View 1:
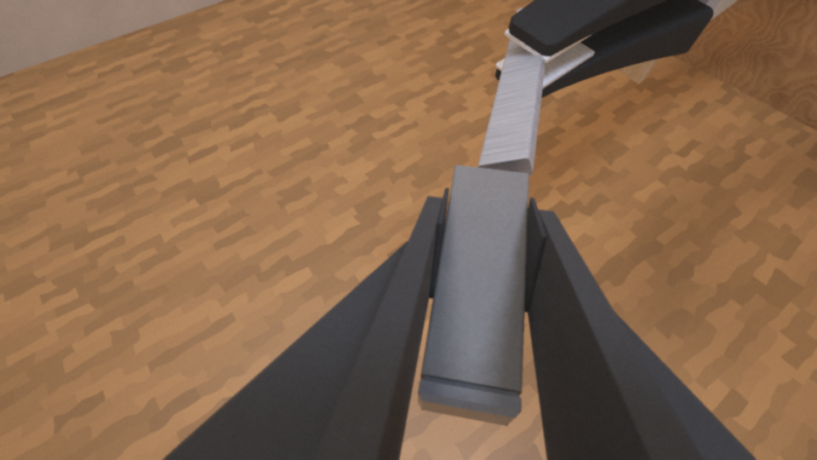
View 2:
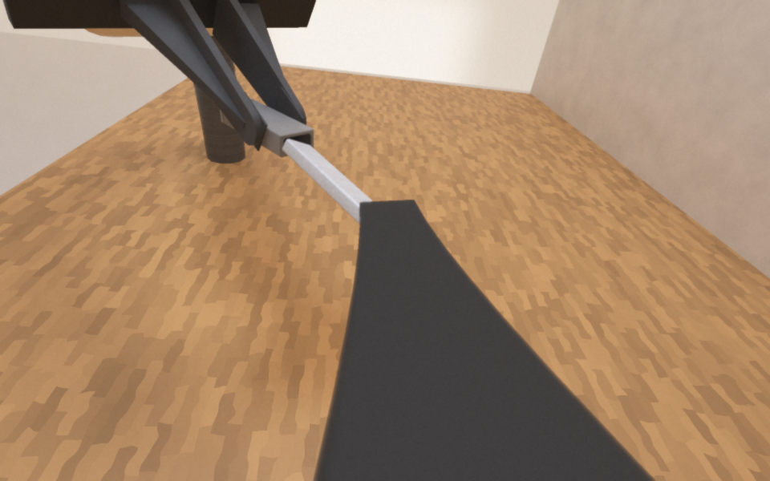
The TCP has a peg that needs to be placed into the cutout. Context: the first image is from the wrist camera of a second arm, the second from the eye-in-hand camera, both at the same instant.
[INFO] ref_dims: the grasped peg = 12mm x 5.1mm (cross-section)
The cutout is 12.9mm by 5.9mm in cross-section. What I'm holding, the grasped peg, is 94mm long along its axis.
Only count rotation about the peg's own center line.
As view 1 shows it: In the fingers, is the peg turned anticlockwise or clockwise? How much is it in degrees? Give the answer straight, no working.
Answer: Anticlockwise, 30°
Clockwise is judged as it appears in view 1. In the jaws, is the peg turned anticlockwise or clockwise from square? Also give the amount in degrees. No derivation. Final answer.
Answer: Anticlockwise, 30°
